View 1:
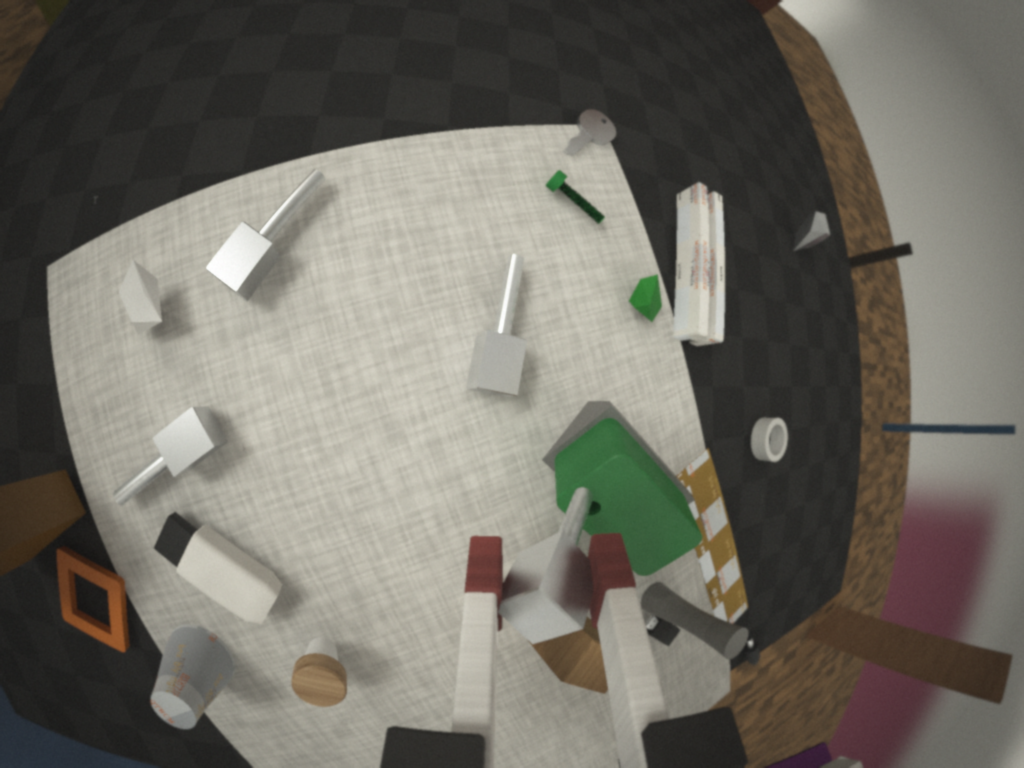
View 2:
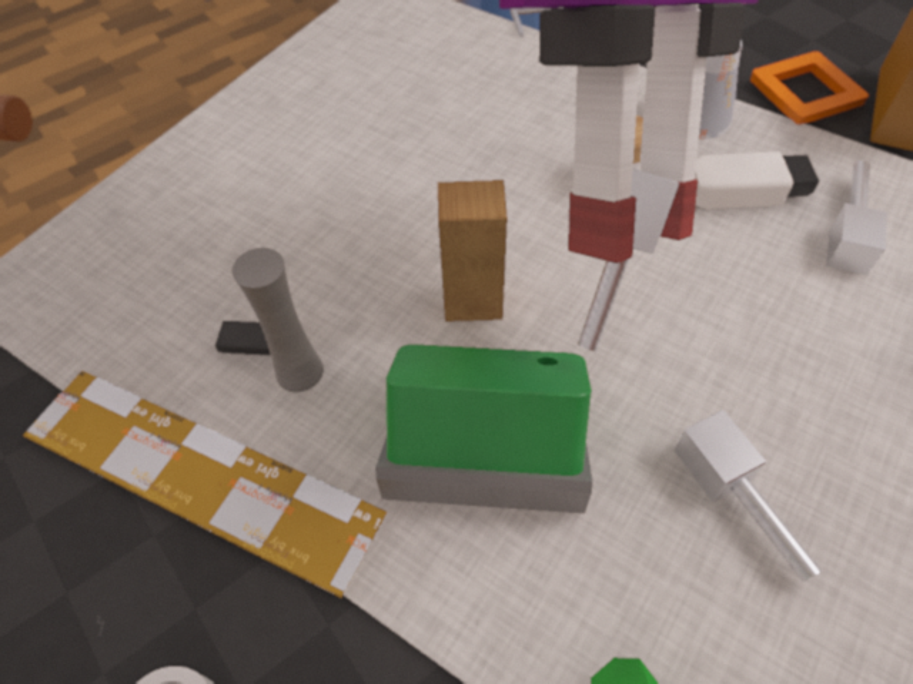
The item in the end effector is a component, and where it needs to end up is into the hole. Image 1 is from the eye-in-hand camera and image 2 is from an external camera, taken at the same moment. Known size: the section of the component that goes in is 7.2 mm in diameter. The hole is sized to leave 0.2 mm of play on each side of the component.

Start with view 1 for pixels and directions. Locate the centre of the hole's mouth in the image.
[591, 508]
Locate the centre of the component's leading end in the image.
[583, 495]
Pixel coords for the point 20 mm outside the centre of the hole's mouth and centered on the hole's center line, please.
[596, 542]
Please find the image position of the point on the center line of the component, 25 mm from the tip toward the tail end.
[568, 537]
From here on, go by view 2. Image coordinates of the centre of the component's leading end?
[587, 347]
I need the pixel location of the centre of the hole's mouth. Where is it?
[547, 361]
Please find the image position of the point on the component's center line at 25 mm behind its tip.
[611, 278]
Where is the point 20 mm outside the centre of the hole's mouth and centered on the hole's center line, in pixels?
[551, 308]
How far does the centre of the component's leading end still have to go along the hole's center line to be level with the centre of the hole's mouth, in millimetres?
8.3 mm
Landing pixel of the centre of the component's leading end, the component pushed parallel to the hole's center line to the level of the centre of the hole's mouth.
[585, 369]
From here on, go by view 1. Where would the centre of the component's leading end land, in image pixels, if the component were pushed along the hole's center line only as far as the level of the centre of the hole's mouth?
[581, 482]
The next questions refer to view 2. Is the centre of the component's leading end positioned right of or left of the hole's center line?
Right
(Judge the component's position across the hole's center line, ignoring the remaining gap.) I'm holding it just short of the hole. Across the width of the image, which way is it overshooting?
To the right.
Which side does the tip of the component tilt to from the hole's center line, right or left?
Left
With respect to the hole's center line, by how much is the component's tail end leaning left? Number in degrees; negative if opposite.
-13
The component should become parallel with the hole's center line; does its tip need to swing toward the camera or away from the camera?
Away
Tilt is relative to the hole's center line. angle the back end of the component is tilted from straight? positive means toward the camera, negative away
-10°
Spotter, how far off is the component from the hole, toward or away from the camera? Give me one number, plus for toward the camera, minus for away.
+3.9 mm
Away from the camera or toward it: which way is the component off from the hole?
toward
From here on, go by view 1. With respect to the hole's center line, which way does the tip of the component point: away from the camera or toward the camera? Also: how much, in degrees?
Away, 8°
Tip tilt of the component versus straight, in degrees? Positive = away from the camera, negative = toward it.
+8°
